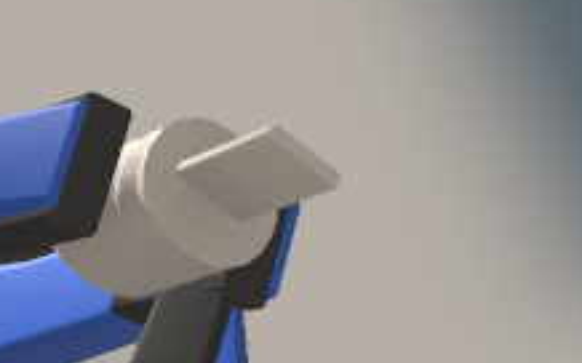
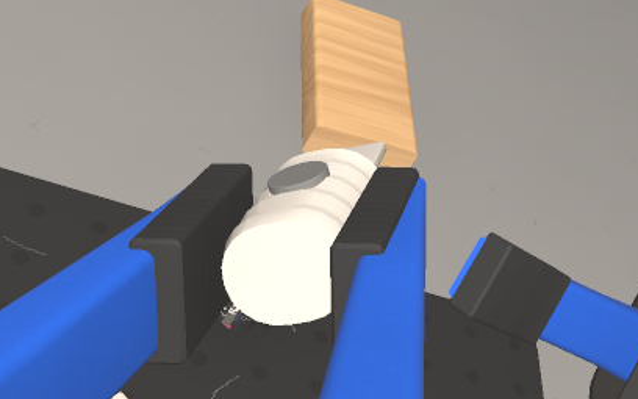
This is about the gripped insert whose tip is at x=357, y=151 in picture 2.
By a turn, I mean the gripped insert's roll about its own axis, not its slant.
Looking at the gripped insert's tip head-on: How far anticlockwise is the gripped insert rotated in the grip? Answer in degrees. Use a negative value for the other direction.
-13
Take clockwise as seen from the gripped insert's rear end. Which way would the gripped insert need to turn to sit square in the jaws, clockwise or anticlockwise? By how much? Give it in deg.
Clockwise, 13 degrees
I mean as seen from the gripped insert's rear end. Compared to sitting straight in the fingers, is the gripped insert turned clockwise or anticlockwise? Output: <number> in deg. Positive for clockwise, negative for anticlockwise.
-13
